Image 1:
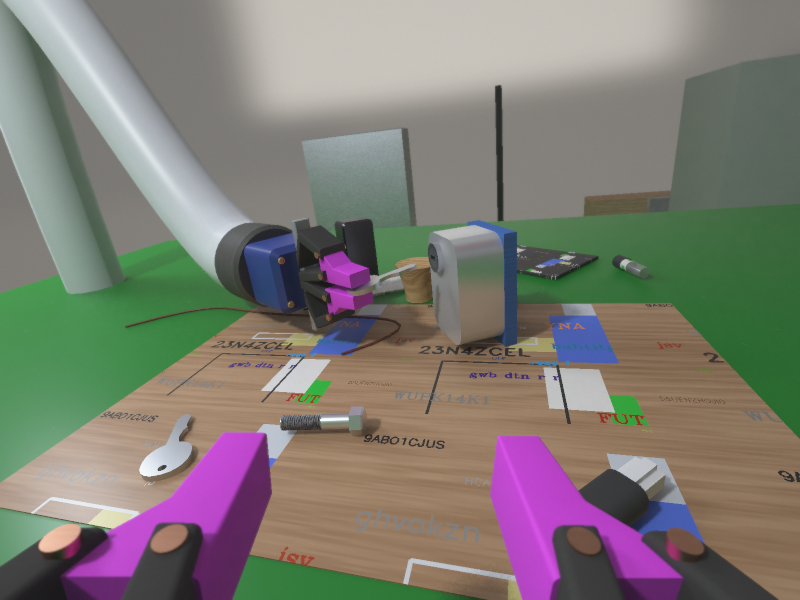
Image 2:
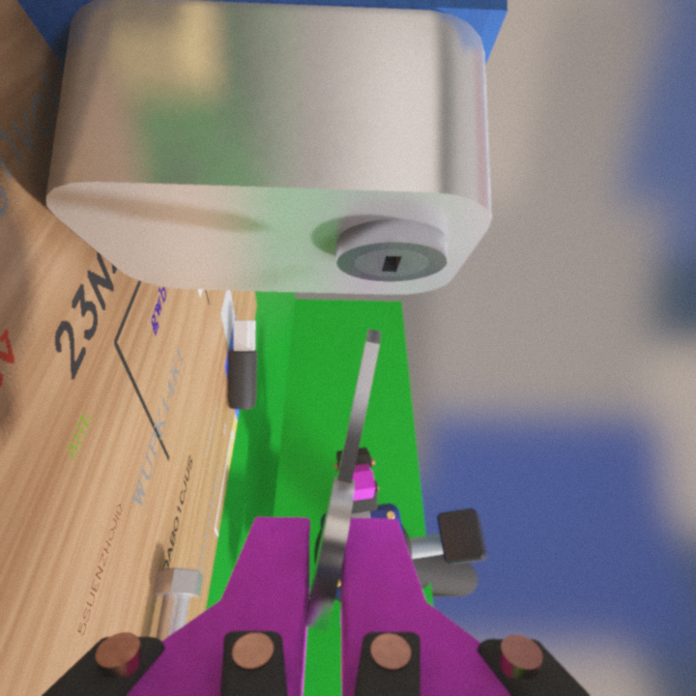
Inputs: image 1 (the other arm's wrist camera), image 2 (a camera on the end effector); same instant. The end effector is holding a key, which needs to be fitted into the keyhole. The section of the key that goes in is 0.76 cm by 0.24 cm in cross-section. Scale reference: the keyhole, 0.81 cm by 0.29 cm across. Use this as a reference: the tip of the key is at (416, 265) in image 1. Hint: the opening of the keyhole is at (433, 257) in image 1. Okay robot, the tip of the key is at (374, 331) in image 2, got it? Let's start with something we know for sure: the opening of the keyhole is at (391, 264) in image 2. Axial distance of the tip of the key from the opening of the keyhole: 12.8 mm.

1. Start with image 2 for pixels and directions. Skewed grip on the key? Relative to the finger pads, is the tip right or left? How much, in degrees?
right, 11 degrees
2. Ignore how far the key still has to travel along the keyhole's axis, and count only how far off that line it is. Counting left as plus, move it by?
-3 mm
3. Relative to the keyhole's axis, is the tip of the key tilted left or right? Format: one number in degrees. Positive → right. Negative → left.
11
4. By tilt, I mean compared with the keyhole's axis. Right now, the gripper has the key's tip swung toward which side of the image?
Right
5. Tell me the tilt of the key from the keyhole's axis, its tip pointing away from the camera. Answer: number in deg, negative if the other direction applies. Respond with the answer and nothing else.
2
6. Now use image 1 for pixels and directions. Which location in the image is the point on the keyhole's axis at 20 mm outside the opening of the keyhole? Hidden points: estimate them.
(405, 262)
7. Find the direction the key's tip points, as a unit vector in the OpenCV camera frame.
[0.92, -0.36, 0.14]
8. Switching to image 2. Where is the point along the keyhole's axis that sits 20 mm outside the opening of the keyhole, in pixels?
(391, 371)
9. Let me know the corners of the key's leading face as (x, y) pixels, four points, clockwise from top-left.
(368, 328), (381, 331), (380, 334), (367, 331)
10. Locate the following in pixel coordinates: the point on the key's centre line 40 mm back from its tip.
(327, 562)
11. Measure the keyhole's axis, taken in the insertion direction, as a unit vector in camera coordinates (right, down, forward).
[0.02, -0.98, 0.19]
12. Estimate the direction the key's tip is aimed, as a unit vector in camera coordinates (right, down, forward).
[0.20, -0.96, 0.21]
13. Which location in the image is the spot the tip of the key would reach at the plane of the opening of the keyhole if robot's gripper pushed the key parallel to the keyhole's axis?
(374, 264)
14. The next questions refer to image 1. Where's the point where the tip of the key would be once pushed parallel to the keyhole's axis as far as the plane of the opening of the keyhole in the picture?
(433, 262)
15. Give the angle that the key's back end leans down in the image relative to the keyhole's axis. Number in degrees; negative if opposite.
10
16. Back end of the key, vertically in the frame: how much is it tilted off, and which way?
10°, down
